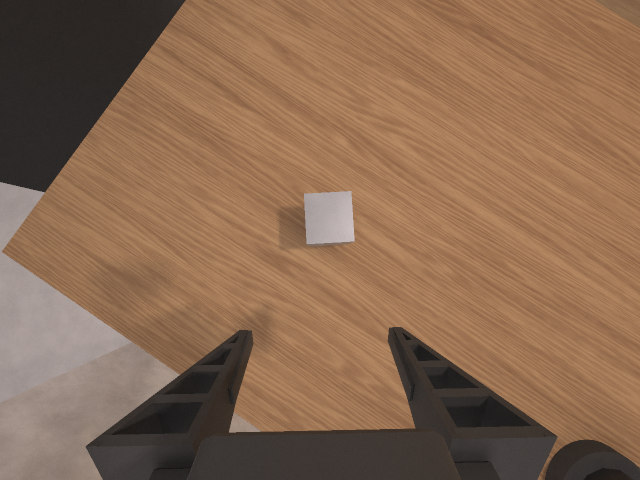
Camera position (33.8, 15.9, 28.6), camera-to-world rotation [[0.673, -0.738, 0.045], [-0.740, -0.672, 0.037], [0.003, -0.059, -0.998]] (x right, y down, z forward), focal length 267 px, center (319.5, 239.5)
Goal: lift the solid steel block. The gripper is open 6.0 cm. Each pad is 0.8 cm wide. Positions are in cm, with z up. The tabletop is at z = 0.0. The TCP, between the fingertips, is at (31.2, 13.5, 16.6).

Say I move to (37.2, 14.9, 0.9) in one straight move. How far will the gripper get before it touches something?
About 13.3 cm
